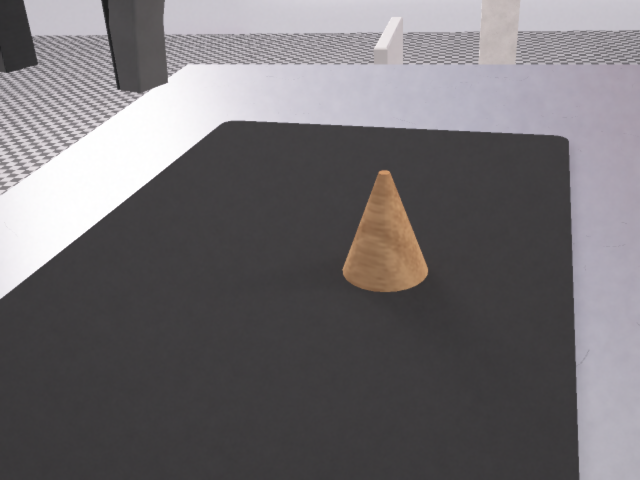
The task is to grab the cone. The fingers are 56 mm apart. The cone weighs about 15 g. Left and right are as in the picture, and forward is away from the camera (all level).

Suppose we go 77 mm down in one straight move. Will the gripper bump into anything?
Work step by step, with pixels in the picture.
Path of the gripper's tip: (74, 76) to (114, 268)
Height above the table: 113 mm to 36 mm
Nothing is in the way.
Answer: No.
